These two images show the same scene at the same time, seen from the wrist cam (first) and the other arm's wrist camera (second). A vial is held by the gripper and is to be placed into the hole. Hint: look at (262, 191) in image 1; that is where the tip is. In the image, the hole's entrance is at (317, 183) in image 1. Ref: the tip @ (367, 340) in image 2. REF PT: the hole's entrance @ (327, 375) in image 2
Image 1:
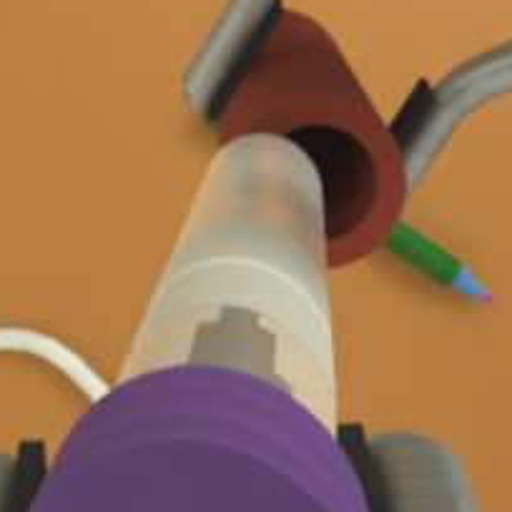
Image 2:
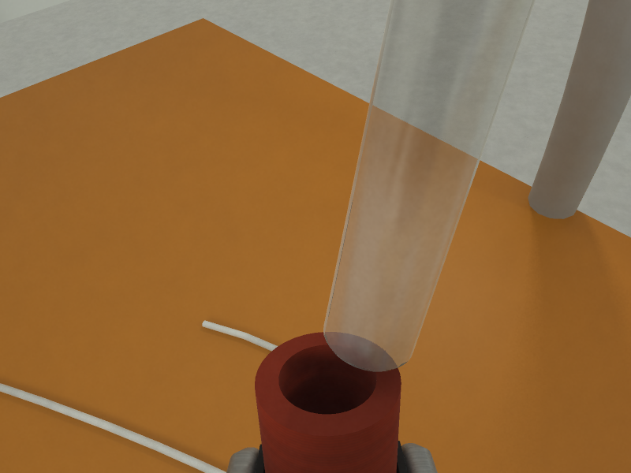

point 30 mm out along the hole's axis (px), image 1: (355, 279)
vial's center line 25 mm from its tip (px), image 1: (255, 233)
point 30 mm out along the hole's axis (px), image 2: (321, 193)
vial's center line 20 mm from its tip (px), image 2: (397, 231)
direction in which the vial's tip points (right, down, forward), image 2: [-0.15, 0.87, 0.47]
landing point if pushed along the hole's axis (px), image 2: (366, 360)
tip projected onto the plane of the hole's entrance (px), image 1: (259, 180)

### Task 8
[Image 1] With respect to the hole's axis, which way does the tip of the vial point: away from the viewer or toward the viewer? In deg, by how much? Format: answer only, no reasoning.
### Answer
away, 11°

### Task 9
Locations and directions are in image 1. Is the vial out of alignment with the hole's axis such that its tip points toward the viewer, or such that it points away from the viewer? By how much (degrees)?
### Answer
away, 11°

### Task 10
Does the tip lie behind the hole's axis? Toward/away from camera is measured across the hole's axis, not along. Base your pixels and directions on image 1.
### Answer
no

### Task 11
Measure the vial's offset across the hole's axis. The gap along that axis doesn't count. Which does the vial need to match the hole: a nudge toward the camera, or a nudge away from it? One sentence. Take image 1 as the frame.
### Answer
It needs a nudge away from the camera.

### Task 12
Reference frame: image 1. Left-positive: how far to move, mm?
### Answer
-6.9 mm
